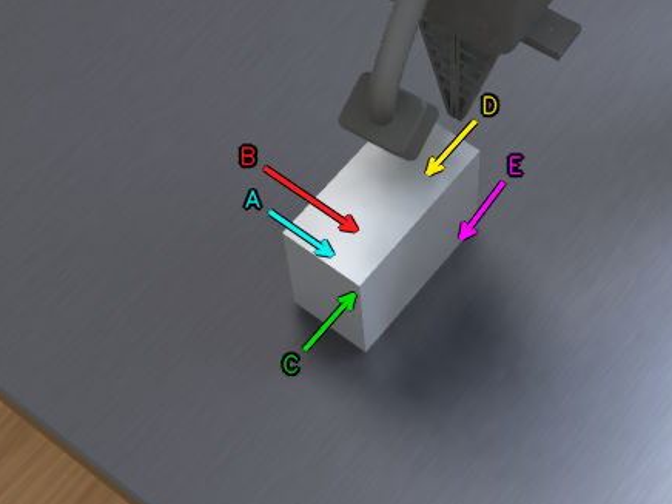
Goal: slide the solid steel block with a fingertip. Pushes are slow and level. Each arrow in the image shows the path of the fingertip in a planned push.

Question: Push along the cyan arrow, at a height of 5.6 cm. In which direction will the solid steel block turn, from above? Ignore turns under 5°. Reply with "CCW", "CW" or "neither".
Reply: CCW

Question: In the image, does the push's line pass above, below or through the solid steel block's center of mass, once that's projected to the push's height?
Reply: Below it

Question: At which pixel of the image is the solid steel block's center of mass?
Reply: [384, 228]

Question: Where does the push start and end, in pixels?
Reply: From [270, 212] to [330, 254]
